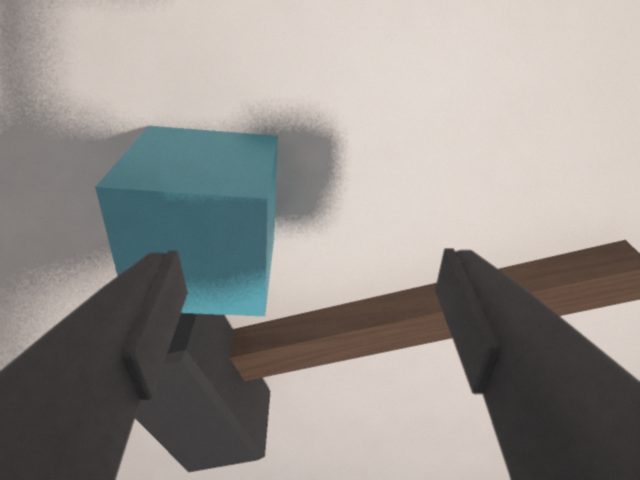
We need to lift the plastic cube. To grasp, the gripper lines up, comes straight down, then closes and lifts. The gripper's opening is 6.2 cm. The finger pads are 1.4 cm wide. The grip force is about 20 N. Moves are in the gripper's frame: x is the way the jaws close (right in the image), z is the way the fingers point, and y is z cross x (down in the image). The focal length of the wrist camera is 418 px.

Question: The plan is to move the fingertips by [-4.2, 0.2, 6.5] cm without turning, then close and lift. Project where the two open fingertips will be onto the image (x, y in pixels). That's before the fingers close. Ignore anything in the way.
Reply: [111, 163] and [280, 163]

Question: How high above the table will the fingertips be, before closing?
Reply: 3.1 cm

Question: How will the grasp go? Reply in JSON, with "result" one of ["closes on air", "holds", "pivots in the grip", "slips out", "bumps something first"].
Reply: {"result": "holds"}

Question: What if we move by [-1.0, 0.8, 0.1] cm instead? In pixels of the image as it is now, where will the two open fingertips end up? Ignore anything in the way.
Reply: [153, 292] and [395, 289]

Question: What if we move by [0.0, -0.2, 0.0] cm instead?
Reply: [181, 264] and [440, 261]
